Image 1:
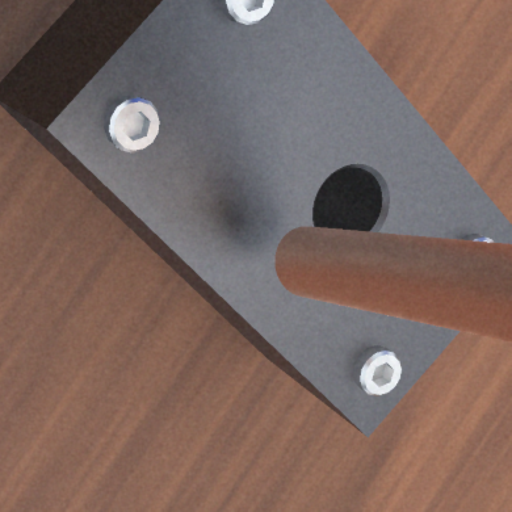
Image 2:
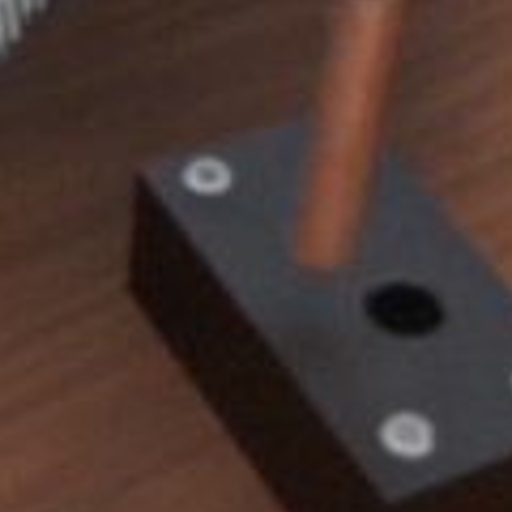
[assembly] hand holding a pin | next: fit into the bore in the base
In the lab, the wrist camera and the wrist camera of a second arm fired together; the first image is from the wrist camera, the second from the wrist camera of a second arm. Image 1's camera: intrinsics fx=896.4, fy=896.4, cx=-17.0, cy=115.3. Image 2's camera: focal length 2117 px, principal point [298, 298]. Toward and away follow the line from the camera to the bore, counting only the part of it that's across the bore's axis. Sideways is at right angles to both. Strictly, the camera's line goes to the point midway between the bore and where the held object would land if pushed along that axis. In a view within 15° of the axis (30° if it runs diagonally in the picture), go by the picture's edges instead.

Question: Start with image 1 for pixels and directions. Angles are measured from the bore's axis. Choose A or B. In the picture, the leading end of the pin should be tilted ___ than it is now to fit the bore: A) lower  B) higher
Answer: B

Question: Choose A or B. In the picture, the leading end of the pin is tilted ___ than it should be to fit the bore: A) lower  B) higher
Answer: A

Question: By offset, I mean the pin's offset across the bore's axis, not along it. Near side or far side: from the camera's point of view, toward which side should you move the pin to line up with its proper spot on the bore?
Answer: Far side

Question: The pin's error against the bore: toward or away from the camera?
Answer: Toward

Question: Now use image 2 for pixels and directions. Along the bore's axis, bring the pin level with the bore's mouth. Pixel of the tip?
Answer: [309, 297]

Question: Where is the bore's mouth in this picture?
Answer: [405, 306]

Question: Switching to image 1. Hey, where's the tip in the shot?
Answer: [303, 261]

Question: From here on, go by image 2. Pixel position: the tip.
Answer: [316, 254]

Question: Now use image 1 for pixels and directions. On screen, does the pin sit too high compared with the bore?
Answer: No

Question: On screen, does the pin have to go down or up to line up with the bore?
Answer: Up

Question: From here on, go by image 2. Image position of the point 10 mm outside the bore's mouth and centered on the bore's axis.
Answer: [420, 234]

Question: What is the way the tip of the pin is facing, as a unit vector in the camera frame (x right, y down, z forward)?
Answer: [-0.17, 0.84, 0.51]

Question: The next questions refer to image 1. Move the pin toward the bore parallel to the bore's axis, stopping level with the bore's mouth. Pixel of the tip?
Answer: [265, 239]

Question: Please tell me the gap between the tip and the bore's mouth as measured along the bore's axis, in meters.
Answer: 0.0061 m

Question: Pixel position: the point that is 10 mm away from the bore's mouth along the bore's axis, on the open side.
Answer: [426, 239]

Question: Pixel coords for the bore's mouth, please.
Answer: [351, 207]

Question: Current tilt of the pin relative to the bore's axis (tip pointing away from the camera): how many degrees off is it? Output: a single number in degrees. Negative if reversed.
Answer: 7

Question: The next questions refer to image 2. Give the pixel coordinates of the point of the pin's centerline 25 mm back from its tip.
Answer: [363, 21]
